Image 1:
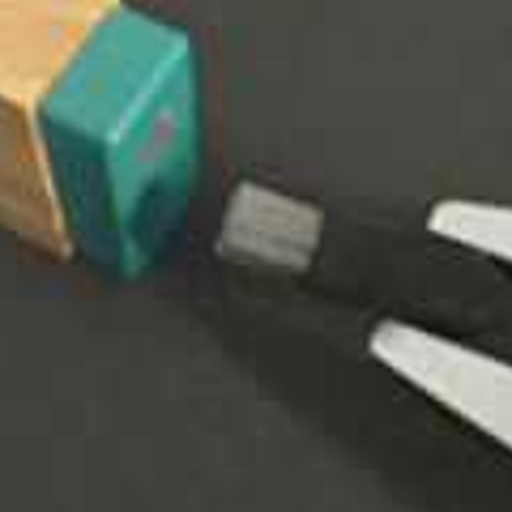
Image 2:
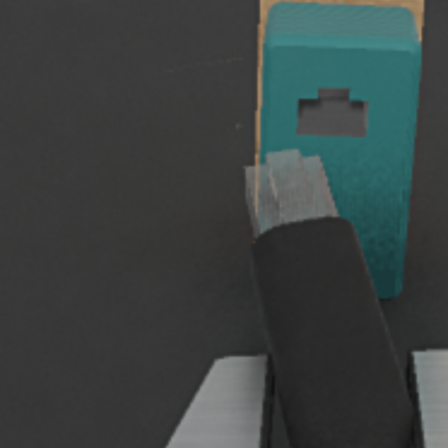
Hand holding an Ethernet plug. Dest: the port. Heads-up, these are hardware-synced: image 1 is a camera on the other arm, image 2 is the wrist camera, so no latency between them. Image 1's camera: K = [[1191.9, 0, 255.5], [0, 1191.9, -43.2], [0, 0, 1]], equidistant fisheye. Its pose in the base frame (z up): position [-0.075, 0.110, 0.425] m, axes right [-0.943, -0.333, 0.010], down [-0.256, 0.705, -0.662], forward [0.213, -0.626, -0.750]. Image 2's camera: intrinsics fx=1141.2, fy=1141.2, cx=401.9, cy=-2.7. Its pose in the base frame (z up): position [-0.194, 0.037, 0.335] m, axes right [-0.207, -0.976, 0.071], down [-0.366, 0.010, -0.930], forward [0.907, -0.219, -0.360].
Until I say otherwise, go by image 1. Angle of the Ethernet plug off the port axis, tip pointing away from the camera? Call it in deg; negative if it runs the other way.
-21
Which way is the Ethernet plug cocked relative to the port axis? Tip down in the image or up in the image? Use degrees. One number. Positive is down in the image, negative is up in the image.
5
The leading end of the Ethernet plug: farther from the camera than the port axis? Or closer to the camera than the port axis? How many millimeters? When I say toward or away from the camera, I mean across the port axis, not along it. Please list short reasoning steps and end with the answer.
Image 1: tip at (228, 218), port at (155, 139)
Image 2: tip at (282, 174), port at (332, 117)
Let g be the gap along the axis, d the offset away from image 1's camera, and s the offset downward in image 1
s ≈ 7.2 mm
In image 1 it looks 17.3 mm out along the axis: 0.95 g + 0.32 d - 0.01 s = 17.3
In image 2 it looks 8.7 mm out along the axis: 0.46 g + 0.82 d + 0.35 s = 8.7
Solving: g = 19.4 mm, d = -3.4 mm
So: 3.4 mm closer
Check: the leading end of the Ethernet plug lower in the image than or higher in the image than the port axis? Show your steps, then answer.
Tip at (228, 218), port at (155, 139)
Gap along the axis ≈ 19.4 mm
Pushed straight in, it lands at (132, 172)
Its miss has a component of 39.9 px down in the image
Scale that way ≈ 5.58 px/mm
Offset = 39.9 / 5.58 = 7.2 mm
So: Lower
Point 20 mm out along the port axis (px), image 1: (253, 184)
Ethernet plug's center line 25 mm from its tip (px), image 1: (362, 265)
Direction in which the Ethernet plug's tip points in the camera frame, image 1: [-0.93, -0.36, -0.07]
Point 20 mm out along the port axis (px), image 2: (332, 177)
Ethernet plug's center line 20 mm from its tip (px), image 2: (309, 276)
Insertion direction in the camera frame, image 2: [-0.06, -0.36, 0.93]
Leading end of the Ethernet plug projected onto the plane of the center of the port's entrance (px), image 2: (286, 117)
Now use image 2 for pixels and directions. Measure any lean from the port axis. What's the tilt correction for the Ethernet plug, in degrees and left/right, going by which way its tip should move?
14° right
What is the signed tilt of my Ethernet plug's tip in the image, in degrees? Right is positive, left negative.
-14°
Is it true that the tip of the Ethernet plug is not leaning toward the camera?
No
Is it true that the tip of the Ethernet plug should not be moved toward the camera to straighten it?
Yes
